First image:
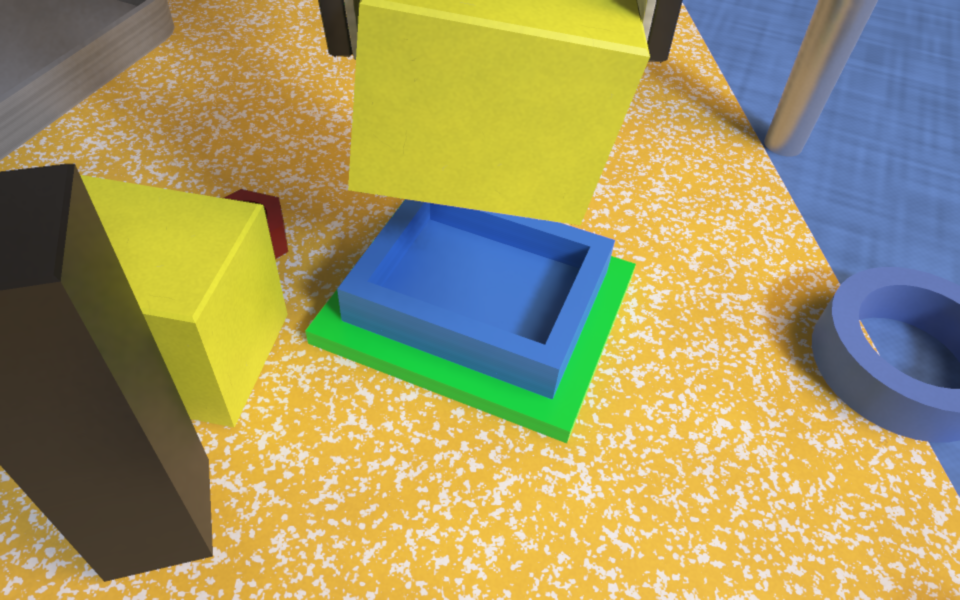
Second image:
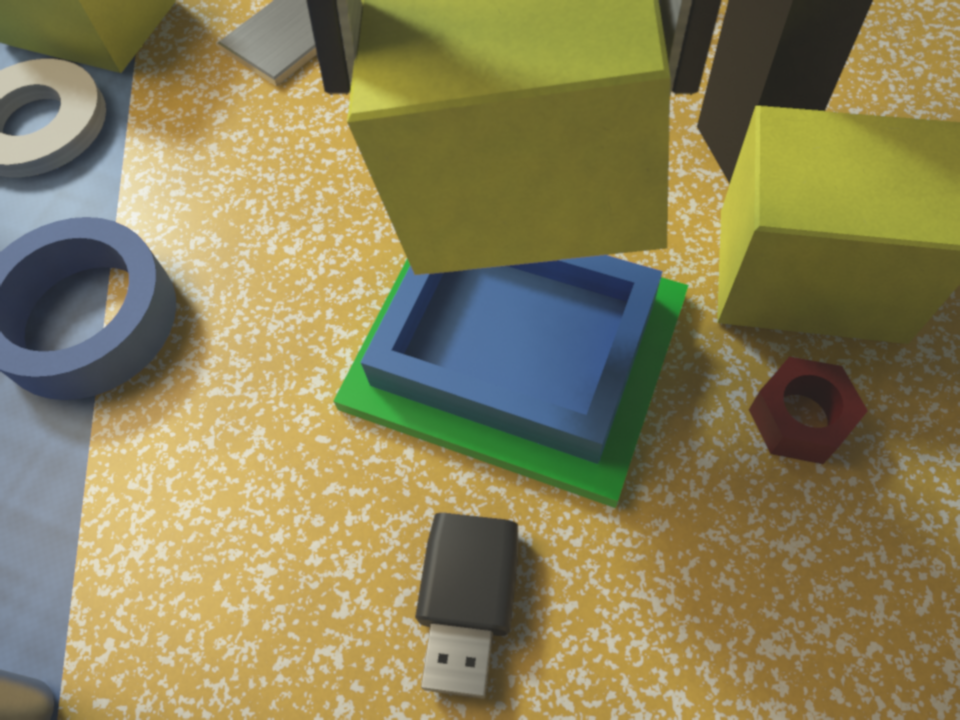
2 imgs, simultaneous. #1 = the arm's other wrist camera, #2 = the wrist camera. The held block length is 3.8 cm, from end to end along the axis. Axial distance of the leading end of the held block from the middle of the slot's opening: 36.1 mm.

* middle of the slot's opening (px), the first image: [482, 263]
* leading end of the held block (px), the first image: [469, 152]
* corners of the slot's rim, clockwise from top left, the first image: [429, 194], [590, 246], [545, 345], [367, 281]
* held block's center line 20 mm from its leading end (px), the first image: [488, 65]
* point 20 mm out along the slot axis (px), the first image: [487, 199]
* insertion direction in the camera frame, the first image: [-0.05, 0.66, 0.75]
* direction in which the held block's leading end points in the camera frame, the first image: [-0.18, 0.62, 0.77]
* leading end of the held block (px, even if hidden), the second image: [535, 190]
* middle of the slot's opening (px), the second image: [514, 315]
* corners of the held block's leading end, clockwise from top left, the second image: [427, 140], [644, 111], [662, 248], [420, 273]
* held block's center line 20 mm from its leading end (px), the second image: [519, 106]
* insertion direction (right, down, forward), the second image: [0.05, 0.46, 0.89]
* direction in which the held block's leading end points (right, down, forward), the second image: [0.18, 0.48, 0.86]
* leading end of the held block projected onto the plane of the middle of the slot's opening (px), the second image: [535, 296]
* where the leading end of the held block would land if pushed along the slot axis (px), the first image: [462, 277]

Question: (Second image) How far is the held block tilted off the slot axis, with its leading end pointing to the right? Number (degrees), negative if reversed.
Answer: +8

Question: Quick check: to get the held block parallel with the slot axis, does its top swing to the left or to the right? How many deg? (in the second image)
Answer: 8° right

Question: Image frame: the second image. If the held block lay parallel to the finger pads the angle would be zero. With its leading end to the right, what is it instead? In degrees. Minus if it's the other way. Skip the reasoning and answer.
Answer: +10

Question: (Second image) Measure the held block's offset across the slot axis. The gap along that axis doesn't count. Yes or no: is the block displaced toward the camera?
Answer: No

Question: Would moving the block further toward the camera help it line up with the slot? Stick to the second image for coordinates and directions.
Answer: Yes

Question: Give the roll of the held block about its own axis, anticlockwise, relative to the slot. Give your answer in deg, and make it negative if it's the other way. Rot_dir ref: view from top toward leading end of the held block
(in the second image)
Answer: +22

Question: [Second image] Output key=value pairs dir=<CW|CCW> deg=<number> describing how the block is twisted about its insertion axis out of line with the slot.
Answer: dir=CCW deg=22

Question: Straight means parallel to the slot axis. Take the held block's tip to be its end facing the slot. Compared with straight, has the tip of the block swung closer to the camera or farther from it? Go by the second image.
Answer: closer

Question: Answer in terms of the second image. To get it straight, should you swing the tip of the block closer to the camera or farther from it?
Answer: farther

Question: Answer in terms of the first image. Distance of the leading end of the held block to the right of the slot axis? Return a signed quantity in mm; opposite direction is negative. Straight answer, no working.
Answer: -4.5

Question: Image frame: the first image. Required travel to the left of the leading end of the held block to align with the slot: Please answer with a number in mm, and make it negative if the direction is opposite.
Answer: -4.5

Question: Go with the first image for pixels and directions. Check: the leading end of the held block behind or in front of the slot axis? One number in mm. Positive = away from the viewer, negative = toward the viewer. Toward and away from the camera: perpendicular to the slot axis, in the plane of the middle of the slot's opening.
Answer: -4.9

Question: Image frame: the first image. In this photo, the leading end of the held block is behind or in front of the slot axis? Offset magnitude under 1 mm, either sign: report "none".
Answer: in front
